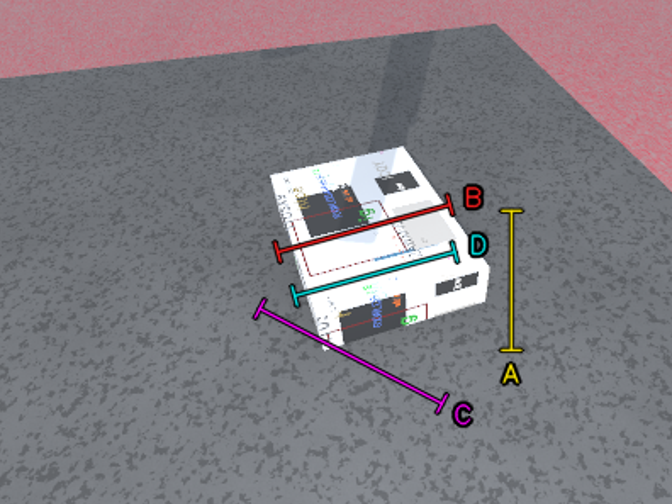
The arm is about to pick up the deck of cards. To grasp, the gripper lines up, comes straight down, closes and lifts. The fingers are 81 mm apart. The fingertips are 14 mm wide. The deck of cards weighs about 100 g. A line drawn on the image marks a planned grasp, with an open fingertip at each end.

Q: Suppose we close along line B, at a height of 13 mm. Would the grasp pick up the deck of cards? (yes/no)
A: yes
